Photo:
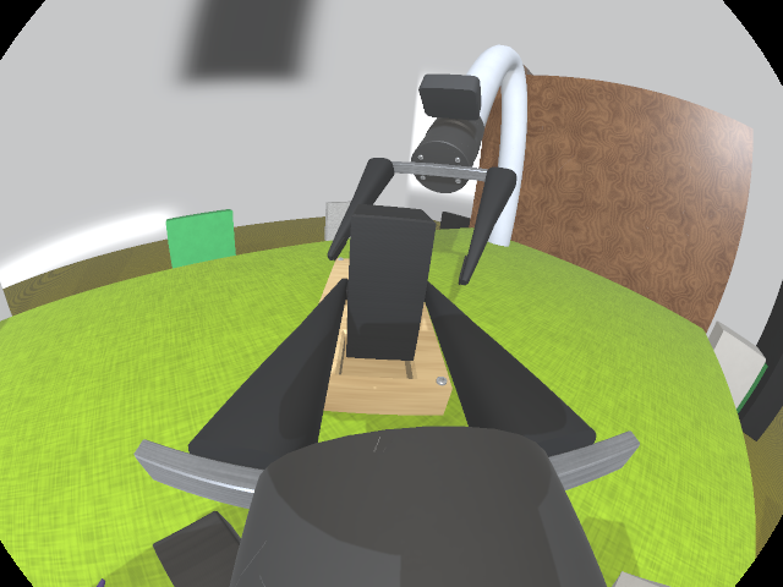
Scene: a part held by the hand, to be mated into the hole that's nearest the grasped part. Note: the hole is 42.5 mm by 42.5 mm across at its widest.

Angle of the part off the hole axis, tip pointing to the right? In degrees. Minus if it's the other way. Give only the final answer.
0
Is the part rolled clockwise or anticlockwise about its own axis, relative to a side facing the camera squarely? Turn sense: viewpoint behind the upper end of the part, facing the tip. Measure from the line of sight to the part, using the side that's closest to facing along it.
anticlockwise
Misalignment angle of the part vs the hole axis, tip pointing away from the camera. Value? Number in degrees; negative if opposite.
0
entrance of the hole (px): (376, 352)
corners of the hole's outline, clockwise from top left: (345, 331), (406, 335), (413, 376), (338, 372)
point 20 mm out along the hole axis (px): (378, 325)
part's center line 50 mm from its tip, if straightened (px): (387, 263)
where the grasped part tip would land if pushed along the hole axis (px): (378, 352)
